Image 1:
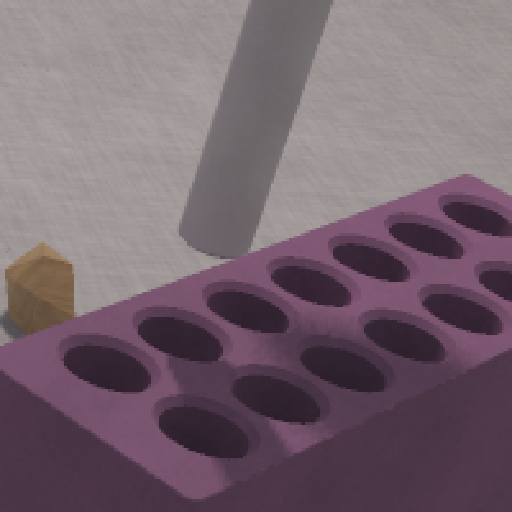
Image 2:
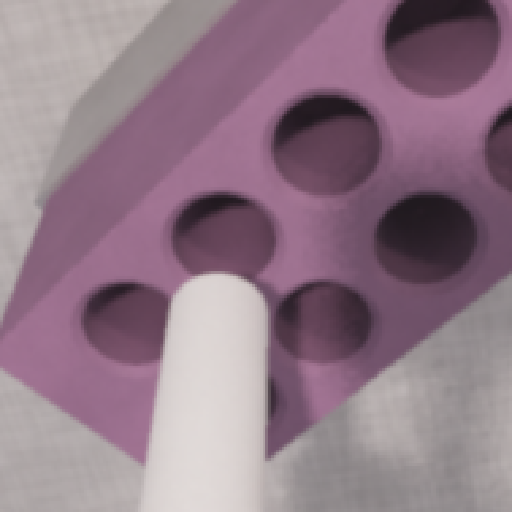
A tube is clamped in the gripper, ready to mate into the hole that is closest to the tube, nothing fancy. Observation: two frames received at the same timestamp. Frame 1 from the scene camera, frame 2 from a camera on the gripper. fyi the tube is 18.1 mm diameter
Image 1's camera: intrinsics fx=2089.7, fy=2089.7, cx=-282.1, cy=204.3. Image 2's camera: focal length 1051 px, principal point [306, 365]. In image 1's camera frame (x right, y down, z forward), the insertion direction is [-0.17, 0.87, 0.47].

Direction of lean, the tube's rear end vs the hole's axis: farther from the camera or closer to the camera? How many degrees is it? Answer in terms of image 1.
0°
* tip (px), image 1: [212, 241]
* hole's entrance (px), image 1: [182, 333]
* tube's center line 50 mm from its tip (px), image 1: [272, 59]
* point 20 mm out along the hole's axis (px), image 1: [204, 265]
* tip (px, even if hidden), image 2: [219, 312]
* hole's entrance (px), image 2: [223, 245]
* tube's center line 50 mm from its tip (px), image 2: [203, 499]
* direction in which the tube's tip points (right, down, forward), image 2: [-0.02, -0.59, 0.81]
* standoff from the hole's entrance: 2.65 cm
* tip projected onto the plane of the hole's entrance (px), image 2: [225, 241]
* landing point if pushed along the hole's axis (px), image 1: [183, 331]
